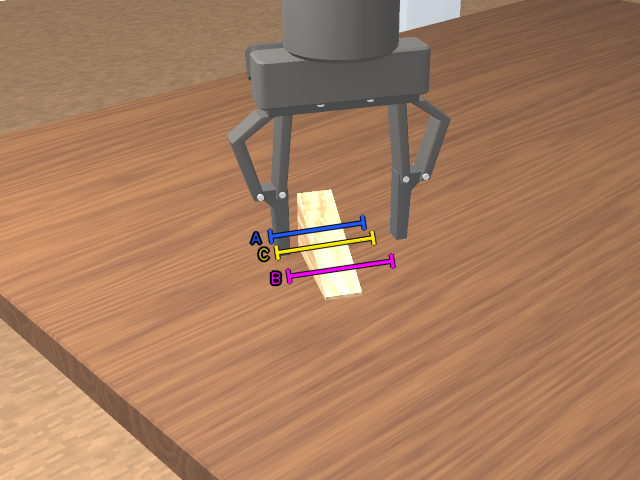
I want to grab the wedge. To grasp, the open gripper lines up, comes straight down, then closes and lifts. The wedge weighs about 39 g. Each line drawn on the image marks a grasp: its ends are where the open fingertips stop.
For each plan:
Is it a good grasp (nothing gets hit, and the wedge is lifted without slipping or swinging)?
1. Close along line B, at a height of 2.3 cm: No.
